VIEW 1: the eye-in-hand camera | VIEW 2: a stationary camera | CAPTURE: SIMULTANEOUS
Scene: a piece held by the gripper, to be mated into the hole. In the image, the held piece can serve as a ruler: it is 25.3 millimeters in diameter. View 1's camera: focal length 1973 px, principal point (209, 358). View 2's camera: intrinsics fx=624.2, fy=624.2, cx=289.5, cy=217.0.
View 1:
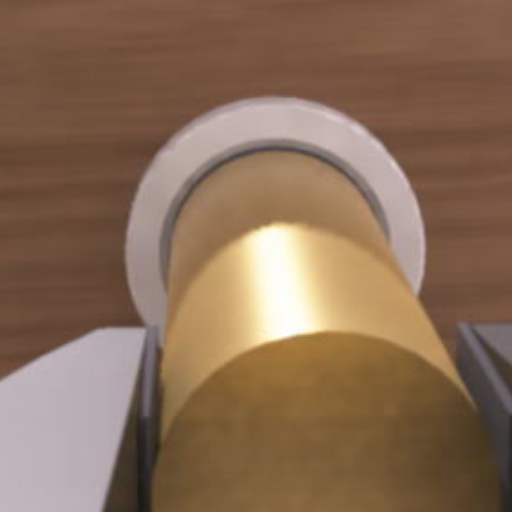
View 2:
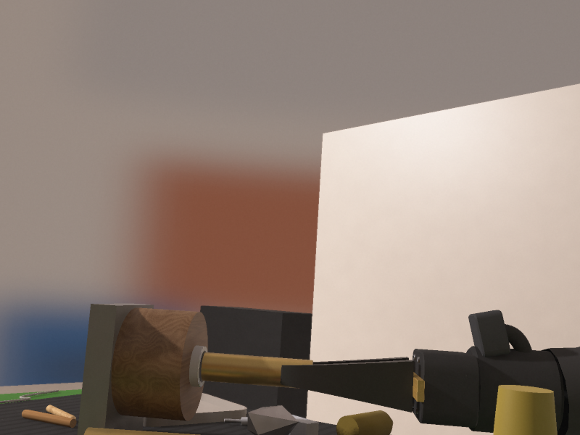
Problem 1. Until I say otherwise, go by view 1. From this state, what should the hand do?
It's lined up and straight, so guide it straight in.

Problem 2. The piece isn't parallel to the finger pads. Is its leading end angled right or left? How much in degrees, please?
0.0°
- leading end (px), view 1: (275, 256)
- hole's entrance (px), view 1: (275, 254)
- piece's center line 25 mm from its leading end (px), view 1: (284, 298)
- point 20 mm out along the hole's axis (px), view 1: (282, 287)
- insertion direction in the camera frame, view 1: [0.00, -0.23, 0.97]
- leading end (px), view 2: (204, 366)
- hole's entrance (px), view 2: (203, 366)
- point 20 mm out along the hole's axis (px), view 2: (224, 368)
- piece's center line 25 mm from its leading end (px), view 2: (231, 368)
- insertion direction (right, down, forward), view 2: [-0.99, -0.05, 0.11]
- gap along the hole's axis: 0.1 cm
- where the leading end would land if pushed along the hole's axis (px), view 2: (203, 366)
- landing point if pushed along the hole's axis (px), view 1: (275, 254)
